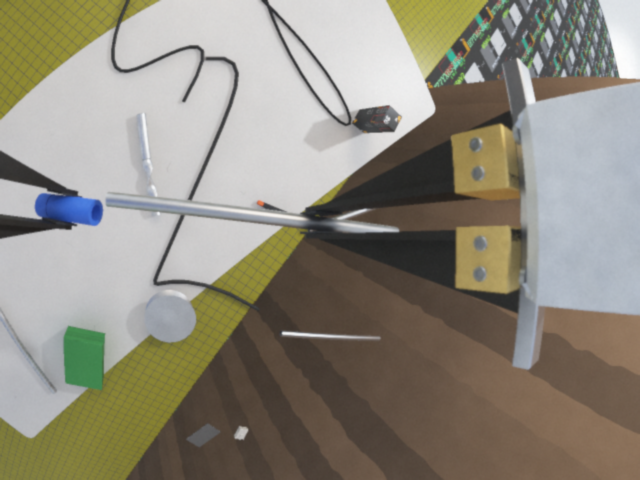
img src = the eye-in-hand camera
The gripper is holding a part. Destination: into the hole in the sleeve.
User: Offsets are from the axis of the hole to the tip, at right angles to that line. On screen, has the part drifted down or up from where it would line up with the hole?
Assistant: Up

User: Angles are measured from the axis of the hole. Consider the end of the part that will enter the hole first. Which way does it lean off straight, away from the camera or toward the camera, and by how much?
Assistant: Toward the camera, 12°
